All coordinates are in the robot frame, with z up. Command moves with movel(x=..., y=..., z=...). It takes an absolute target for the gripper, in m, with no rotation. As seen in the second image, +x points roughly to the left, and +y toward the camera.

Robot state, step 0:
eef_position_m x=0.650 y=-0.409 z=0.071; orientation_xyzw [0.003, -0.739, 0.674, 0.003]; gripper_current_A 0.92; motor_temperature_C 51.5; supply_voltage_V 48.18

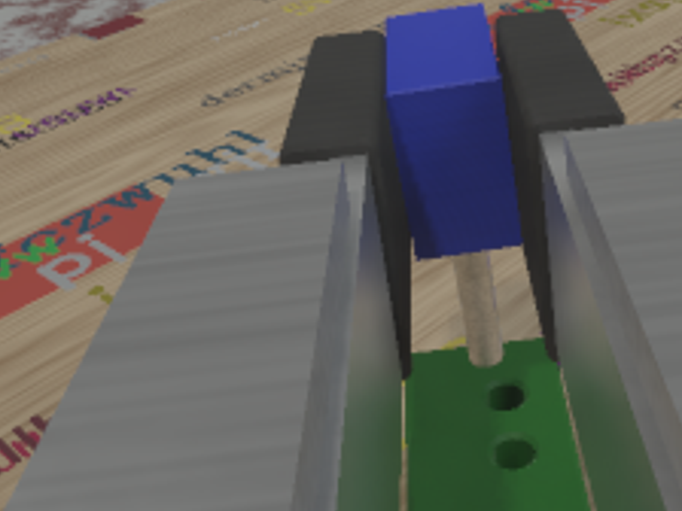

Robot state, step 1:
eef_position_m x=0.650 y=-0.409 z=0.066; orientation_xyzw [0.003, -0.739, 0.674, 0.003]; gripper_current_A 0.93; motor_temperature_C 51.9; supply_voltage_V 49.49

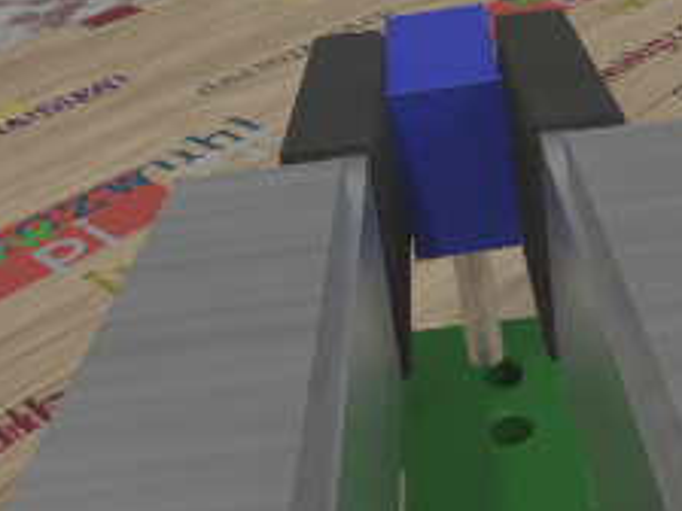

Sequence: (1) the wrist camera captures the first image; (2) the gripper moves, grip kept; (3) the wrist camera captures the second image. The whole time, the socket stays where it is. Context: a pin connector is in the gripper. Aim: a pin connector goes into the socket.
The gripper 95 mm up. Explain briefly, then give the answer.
Now at x=0.650 y=-0.409 z=0.066
Move by x=0.000 y=0.000 z=0.095
x: 0.650 + 0.000 = 0.650
y: -0.409 + 0.000 = -0.409
z: 0.066 + 0.095 = 0.161
Answer: movel(x=0.650, y=-0.409, z=0.161)

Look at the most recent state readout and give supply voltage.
49.49 V

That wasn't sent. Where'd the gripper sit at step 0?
x=0.650 y=-0.409 z=0.071
